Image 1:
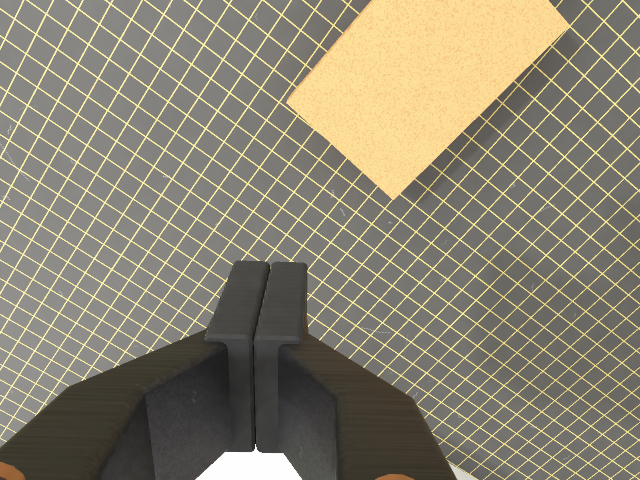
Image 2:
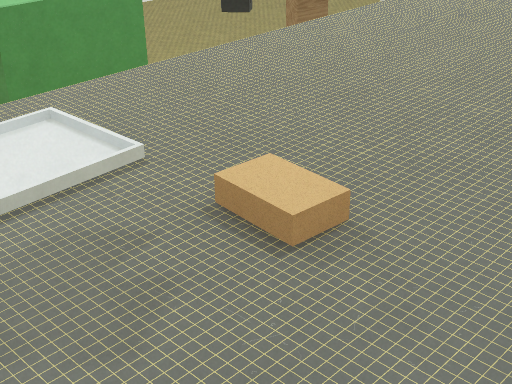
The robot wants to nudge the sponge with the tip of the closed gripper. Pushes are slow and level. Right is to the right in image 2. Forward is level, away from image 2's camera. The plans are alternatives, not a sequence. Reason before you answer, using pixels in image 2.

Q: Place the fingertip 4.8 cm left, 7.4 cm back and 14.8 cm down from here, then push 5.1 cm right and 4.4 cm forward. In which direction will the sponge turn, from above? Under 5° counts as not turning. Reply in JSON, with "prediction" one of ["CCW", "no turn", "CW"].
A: Center of mass: (280, 196)
Path: (182, 210) to (245, 186)
Looking along the push, its line passes 4.0 cm left of the center of mass.
Pushing on the left turns it clockwise.
Answer: {"prediction": "CW"}

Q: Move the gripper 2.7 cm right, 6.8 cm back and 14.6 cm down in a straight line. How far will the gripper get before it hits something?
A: Path of the gripper's tip: (237, 10) to (272, 202)
Height above the table: 15.9 cm to 1.3 cm
After 14.7 cm, a finger hits the sponge at (255, 183).
Answer: About 14.7 cm

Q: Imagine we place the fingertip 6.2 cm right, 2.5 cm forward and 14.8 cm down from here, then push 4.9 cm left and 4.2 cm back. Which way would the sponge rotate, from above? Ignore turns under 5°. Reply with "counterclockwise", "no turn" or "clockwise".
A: Center of mass: (280, 196)
Path: (306, 159) to (255, 179)
Looking along the push, its line passes 4.4 cm right of the center of mass.
Pushing on the right turns it counterclockwise.
Answer: counterclockwise

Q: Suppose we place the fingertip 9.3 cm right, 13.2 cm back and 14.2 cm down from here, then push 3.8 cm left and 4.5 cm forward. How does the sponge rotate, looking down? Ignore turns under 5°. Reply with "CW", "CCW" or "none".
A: Center of mass: (280, 196)
Path: (361, 237) to (306, 209)
Looking along the push, its line passes 0.4 cm left of the center of mass.
That leaves almost no lever to turn it.
Answer: none

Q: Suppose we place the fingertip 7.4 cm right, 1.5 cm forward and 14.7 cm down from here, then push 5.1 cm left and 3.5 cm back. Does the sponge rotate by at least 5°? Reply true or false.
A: Center of mass: (280, 196)
Path: (319, 162) to (267, 179)
Looking along the push, its line passes 3.6 cm right of the center of mass.
Pushing on the right turns it counterclockwise.
Answer: true

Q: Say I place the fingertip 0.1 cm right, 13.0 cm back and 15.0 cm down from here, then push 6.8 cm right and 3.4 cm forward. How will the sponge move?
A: Center of mass: (280, 196)
Path: (240, 246) to (325, 223)
Looking along the push, its line passes 5.0 cm right of the center of mass.
Pushing on the right turns it counterclockwise.
Answer: It slides, and turns counterclockwise by about 35° (seen from above).
